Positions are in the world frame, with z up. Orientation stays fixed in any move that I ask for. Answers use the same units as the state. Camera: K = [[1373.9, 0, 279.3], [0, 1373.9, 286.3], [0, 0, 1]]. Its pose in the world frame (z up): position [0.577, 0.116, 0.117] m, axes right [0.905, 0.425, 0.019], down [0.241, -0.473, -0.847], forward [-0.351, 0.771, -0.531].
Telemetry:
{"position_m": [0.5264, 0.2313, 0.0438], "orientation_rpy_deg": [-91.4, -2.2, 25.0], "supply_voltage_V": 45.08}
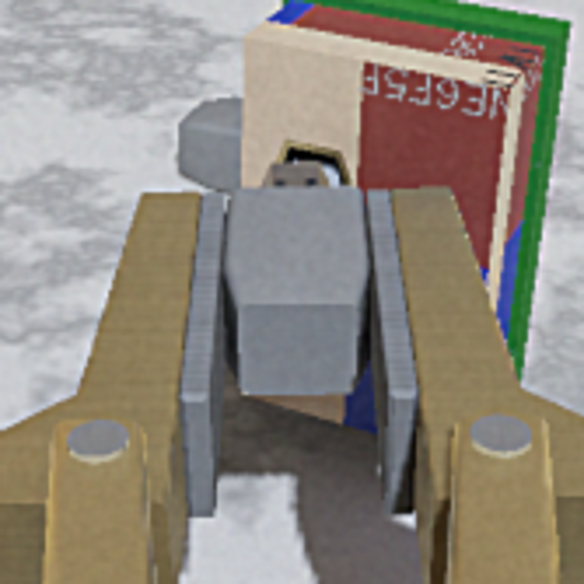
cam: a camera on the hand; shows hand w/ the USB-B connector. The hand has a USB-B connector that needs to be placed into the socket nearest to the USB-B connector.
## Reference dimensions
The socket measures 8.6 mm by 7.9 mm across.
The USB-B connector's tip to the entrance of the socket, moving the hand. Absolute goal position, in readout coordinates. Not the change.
[0.5264, 0.2362, 0.0426]
